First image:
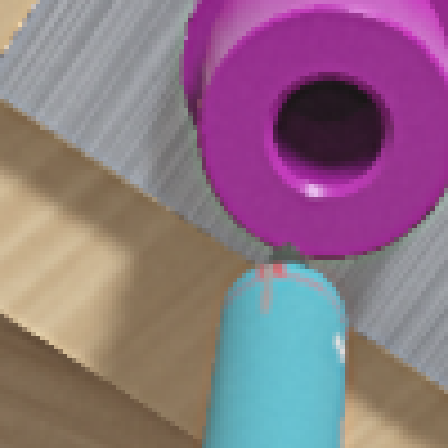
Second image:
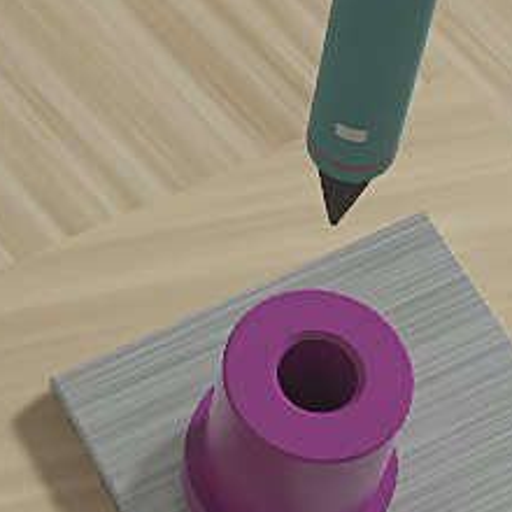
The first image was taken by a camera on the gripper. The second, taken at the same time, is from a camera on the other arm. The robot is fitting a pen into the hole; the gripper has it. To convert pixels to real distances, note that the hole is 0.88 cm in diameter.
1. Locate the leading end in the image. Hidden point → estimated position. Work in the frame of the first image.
(289, 247)
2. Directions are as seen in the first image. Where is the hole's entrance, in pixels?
(329, 135)
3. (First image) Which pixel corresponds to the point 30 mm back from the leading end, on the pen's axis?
(276, 401)
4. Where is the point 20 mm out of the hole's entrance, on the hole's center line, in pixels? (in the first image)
(331, 203)
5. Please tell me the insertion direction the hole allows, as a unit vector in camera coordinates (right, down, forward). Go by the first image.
[0.06, -0.31, 0.95]
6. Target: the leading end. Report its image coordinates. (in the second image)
(333, 221)
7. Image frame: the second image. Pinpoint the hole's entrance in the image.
(318, 373)
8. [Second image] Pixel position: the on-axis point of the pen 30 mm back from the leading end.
(370, 60)
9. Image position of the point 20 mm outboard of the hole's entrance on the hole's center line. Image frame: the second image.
(345, 288)
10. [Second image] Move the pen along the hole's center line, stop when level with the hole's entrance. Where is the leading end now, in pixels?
(292, 360)
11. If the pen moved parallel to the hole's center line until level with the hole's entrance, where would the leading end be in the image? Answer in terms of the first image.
(289, 136)
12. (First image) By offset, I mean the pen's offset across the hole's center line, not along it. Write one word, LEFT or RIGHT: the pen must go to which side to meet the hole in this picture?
RIGHT
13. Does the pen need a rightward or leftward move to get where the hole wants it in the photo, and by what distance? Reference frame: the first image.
Rightward, 3.1 mm
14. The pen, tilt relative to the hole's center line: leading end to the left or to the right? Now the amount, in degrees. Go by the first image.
right, 1.4 degrees
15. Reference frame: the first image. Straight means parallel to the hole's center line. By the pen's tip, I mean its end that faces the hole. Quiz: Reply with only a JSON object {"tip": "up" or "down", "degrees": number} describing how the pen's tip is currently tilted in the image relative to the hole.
{"tip": "up", "degrees": 2.1}
